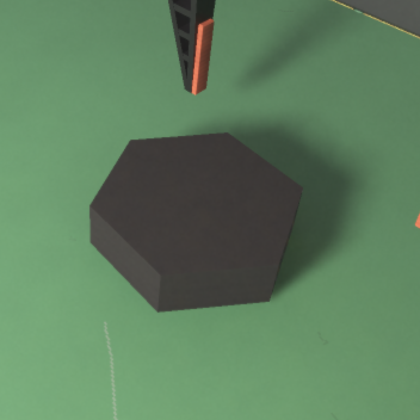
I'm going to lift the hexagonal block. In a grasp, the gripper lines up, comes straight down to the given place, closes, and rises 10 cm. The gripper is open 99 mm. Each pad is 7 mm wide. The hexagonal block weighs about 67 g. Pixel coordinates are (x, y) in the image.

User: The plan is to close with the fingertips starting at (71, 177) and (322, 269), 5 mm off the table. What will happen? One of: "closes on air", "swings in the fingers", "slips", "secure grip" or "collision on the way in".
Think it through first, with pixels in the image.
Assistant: Way in: clear.
The fingers overlap it by 14 mm from their tips.
Width at the pads: 66 mm
Once gripped, the pads press on it head-on.
Weight: about 67 g
Center of mass: (195, 215), 1 mm horizontally from the middle of where it's gripped
The pads can hold that.
Answer: secure grip
